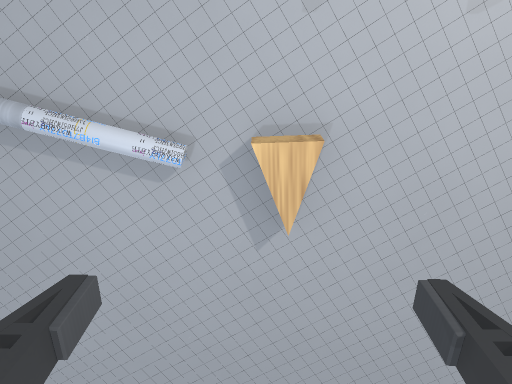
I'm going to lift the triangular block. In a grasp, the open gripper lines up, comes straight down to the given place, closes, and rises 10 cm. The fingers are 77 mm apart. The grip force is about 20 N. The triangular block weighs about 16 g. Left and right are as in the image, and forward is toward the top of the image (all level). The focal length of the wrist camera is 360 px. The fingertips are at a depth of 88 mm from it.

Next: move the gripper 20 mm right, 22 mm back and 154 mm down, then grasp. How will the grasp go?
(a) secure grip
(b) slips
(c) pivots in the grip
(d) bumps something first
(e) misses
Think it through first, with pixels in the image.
Open fingertips: (231, 173) and (347, 175)
Their height above the table: 9 mm
Way in: clear.
The fingers overlap it by 9 mm from their tips.
Width at the pads: 31 mm
Once gripped, the pads press on it about 20° from head-on.
Weight: about 16 g
Center of mass: (287, 171), 2 mm horizontally from the middle of where it's gripped
The pads can hold that.
Answer: a
